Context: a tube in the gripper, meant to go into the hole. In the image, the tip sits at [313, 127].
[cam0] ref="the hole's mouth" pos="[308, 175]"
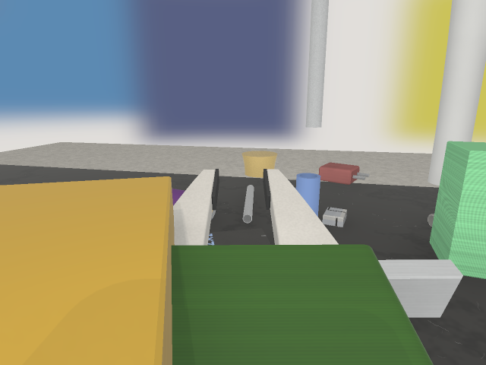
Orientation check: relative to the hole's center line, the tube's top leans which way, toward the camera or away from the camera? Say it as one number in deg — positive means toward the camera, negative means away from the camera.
-2

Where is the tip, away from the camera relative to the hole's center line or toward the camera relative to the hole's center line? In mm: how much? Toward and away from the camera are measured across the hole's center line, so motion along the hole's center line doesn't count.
Unclear from this view: probably between 4 mm toward and 6 mm away. I'd look again from closer, or from another side.

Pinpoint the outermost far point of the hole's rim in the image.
[308, 173]

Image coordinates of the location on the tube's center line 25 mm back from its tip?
[316, 79]

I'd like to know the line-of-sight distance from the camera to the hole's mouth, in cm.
17.5 cm

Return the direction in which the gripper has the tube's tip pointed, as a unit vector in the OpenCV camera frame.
[0.00, 0.97, 0.23]

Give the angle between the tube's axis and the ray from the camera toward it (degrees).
87

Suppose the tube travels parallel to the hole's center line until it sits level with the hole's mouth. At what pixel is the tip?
[310, 175]

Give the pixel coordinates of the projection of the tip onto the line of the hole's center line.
[311, 127]

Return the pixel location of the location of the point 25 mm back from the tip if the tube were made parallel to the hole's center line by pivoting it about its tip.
[316, 79]
